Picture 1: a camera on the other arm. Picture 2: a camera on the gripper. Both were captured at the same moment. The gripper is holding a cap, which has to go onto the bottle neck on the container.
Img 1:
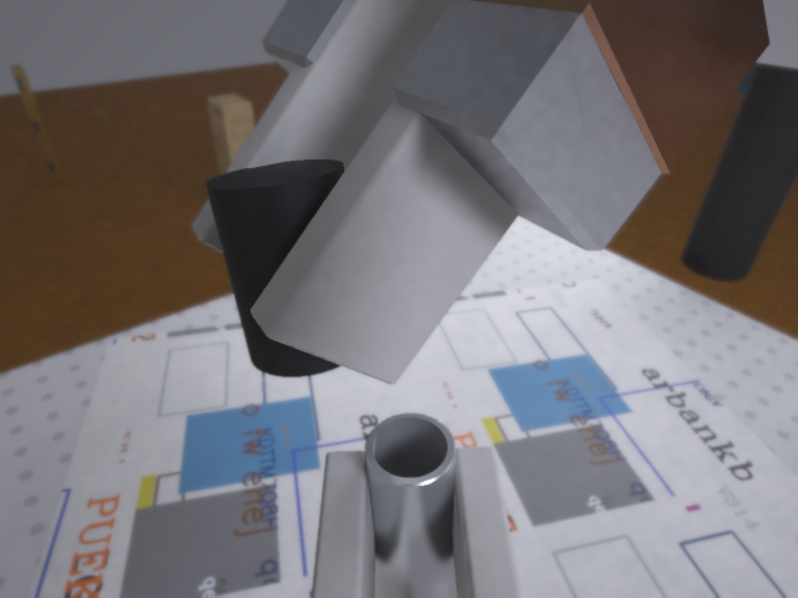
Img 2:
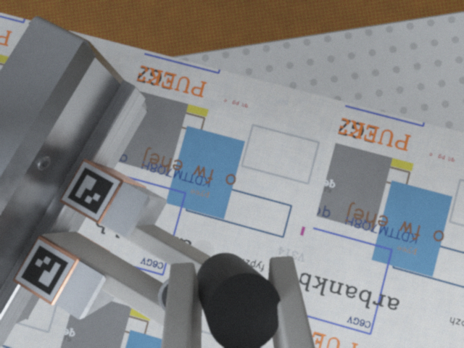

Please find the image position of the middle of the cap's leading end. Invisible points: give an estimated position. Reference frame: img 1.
[310, 346]

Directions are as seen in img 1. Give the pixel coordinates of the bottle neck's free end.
[409, 445]

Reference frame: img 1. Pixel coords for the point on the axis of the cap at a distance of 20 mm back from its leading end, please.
[282, 204]

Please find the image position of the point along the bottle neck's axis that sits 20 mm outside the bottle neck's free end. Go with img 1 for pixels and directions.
[405, 329]

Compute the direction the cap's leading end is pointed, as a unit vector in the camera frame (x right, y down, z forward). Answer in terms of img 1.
[0.11, 0.90, 0.42]

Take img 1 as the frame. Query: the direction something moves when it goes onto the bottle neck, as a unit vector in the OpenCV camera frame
[0.04, 0.81, 0.59]

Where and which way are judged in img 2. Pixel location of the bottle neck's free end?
[177, 296]

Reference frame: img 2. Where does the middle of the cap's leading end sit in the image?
[224, 281]

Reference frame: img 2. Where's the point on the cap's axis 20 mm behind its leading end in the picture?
[240, 306]

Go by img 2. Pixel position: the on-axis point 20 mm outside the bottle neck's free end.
[164, 320]

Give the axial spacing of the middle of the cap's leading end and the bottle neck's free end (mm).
9.8 mm

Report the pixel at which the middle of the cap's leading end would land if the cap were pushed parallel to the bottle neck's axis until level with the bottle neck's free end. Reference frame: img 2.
[224, 273]

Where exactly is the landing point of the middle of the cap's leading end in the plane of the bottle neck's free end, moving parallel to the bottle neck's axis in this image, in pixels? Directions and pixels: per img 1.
[319, 396]

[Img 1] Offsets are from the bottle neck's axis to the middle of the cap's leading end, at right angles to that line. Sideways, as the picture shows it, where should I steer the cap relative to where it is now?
Further right

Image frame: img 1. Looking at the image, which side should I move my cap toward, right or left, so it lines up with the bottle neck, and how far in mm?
Right, 11.9 mm

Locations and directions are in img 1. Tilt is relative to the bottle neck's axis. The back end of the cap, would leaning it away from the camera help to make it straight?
No

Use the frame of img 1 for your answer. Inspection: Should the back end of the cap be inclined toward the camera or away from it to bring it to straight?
The back end should be inclined 12° toward the camera.

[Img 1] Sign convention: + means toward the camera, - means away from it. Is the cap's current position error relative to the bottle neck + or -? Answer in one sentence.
The error is -.

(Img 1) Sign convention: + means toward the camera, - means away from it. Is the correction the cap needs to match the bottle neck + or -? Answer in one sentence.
The correction is +.

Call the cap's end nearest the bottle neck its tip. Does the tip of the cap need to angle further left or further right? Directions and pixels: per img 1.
Further left

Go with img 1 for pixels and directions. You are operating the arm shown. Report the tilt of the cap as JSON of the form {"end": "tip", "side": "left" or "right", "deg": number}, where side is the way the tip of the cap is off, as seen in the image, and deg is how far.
{"end": "tip", "side": "right", "deg": 2}

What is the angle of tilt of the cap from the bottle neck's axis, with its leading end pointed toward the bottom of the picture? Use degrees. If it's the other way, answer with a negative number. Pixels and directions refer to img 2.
-2
